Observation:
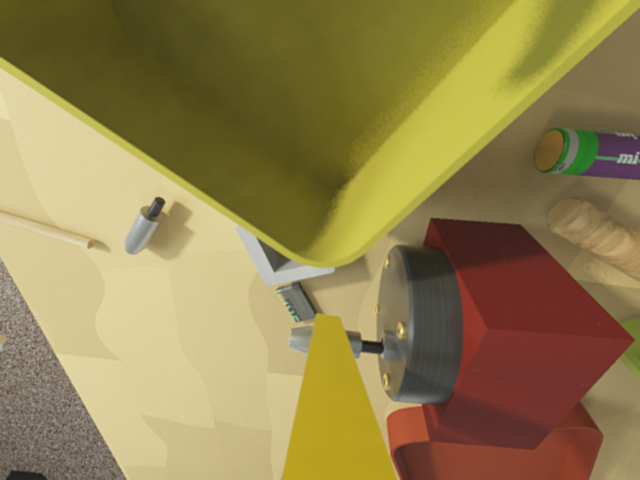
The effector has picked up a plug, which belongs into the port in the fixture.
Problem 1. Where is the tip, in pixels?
(382, 348)
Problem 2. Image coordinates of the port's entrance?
(382, 344)
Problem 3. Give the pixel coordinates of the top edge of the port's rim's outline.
(382, 337)
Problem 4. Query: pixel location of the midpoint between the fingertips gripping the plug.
(323, 335)
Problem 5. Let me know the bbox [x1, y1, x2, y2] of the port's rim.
[380, 337, 383, 351]
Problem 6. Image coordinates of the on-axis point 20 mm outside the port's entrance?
(338, 340)
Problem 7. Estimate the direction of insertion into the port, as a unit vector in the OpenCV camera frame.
[1.00, 0.07, -0.01]
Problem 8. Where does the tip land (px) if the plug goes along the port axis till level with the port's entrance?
(383, 348)
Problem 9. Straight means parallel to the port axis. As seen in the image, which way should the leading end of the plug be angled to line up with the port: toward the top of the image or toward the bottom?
top
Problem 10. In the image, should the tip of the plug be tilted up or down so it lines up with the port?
up
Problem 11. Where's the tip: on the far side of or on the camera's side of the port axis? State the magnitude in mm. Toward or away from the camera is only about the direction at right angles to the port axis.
Unclear from this view: probably between 6.0 mm to the camera's side and 4.0 mm to the far side. A closer look or another angle would help.
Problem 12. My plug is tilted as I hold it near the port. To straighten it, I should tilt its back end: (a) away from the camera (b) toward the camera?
a
